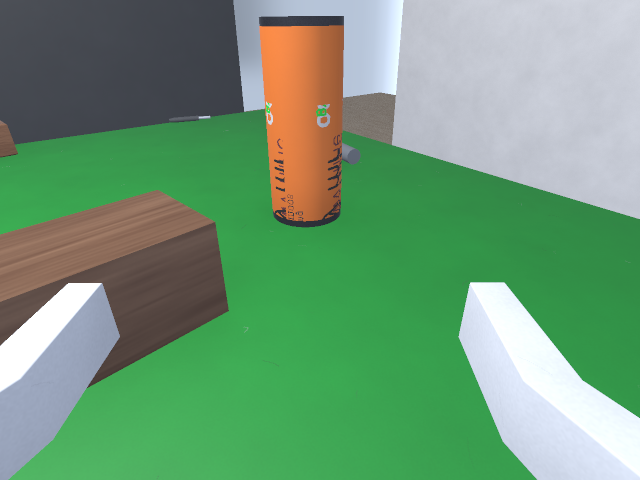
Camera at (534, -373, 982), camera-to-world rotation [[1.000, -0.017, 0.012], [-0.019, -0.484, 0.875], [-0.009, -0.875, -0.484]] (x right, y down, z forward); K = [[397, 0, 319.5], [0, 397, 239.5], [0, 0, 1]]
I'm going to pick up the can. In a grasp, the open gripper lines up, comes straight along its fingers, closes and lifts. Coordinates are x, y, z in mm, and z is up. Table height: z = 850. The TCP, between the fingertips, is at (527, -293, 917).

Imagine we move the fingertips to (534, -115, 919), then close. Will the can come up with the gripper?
No.
